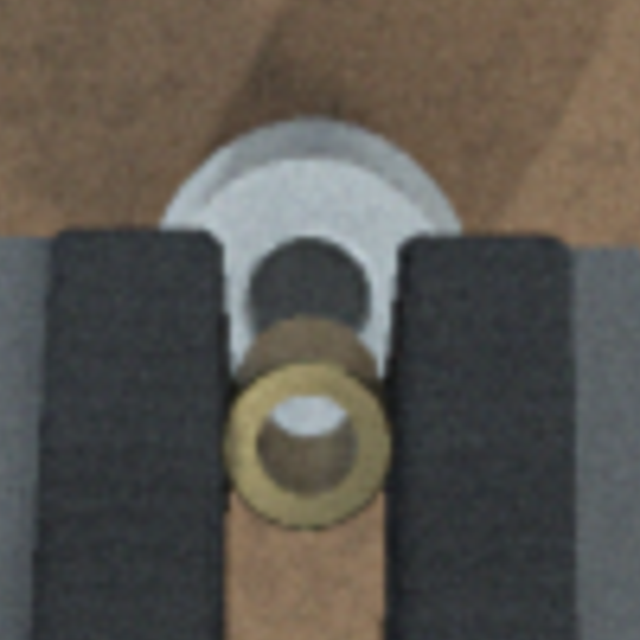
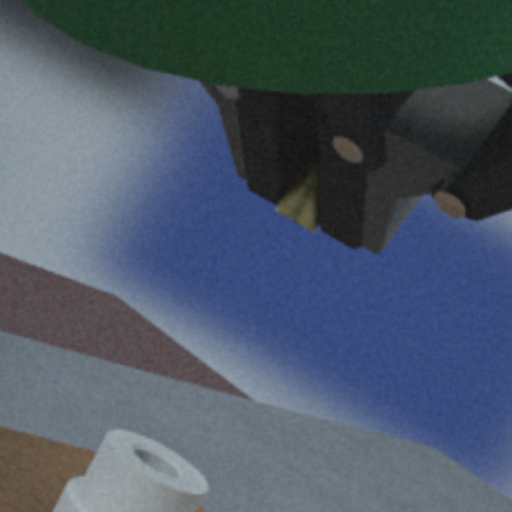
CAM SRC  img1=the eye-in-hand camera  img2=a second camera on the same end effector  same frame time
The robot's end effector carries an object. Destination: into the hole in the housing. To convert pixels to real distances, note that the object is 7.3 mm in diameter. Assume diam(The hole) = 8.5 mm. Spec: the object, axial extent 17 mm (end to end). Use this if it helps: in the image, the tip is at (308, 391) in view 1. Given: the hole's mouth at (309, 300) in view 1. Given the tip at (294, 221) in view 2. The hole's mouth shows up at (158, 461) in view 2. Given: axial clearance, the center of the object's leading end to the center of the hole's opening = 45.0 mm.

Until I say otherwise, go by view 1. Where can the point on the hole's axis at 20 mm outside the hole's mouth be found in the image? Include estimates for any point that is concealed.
(309, 333)
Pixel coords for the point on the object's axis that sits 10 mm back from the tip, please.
(307, 422)
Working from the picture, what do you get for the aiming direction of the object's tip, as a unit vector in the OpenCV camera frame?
[-0.02, -0.18, 0.98]
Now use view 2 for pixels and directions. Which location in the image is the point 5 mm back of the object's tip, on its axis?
(311, 194)
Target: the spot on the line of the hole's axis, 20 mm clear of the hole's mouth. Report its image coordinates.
(216, 357)
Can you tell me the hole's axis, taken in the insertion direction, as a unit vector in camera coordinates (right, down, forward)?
[-0.51, 0.86, 0.07]
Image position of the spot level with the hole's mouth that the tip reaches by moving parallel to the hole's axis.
(158, 461)
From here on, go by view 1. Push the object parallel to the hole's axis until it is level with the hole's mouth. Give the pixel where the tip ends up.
(309, 300)
